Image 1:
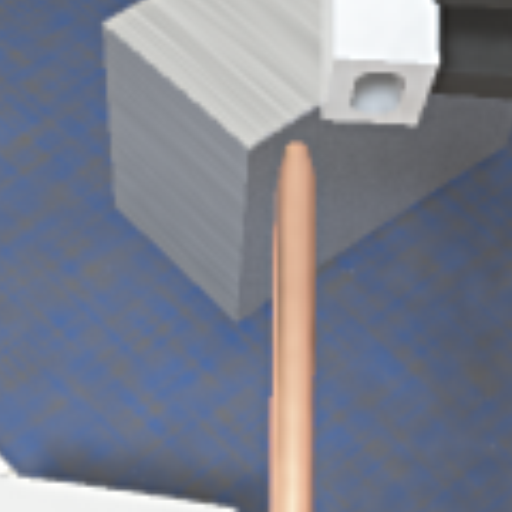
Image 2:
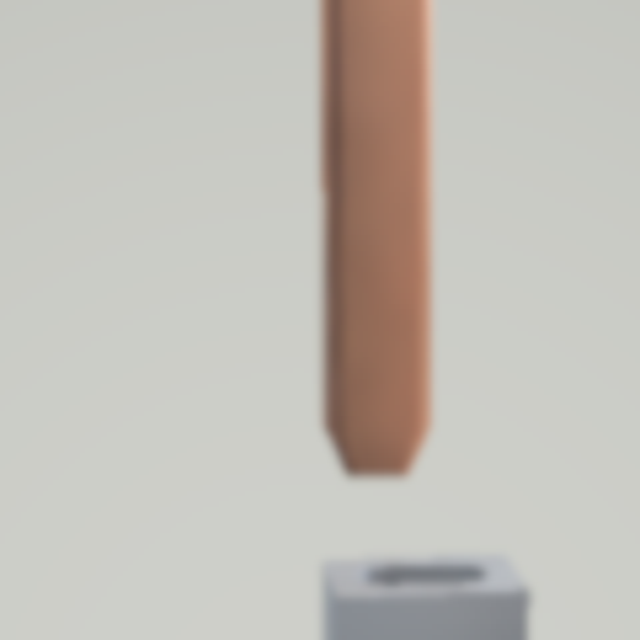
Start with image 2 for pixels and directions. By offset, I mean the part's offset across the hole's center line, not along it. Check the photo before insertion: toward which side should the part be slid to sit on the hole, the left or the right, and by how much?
The right, 3.7 mm

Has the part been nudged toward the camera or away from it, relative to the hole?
Away from it

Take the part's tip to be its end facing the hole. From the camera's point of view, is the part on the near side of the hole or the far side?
The far side.

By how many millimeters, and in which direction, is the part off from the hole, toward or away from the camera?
7.5 mm away from the camera
